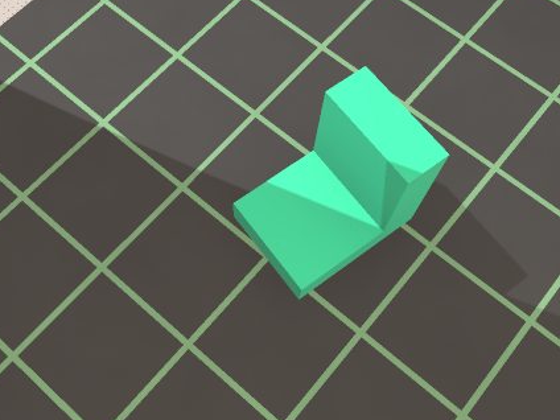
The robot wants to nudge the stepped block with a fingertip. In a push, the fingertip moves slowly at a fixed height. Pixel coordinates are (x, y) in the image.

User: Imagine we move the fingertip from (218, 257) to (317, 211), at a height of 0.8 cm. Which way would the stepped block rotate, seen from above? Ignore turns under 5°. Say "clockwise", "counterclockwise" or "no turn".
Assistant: no turn

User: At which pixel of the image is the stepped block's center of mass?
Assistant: (349, 182)
